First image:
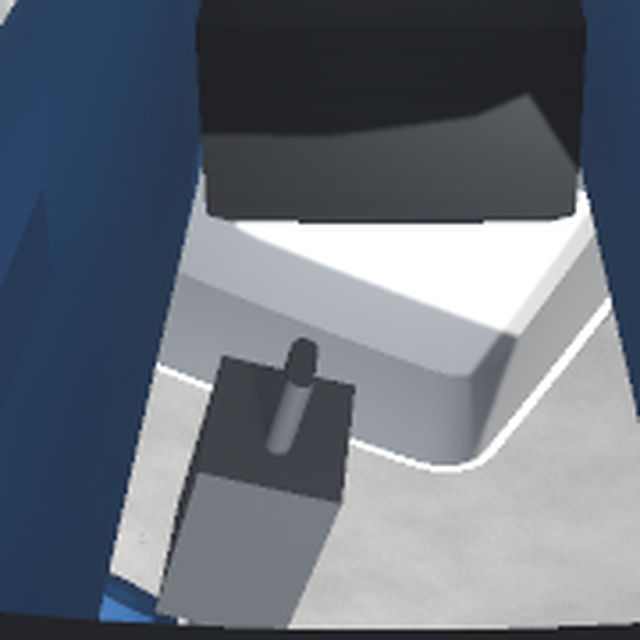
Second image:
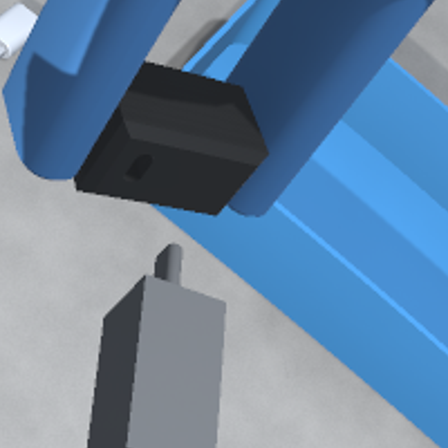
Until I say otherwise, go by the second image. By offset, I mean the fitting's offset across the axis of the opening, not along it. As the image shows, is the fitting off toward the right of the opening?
Yes
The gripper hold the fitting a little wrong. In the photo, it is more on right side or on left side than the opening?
Right side
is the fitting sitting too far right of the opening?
yes
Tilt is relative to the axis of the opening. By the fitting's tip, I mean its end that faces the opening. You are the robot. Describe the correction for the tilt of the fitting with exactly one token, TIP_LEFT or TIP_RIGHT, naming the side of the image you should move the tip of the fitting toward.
TIP_LEFT
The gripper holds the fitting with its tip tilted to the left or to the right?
The tip is tilted to the right.
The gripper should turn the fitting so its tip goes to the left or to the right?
So the tip goes to the left.
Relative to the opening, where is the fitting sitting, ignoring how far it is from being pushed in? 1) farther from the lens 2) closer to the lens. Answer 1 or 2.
2
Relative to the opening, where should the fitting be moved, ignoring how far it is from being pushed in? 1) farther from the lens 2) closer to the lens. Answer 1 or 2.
1
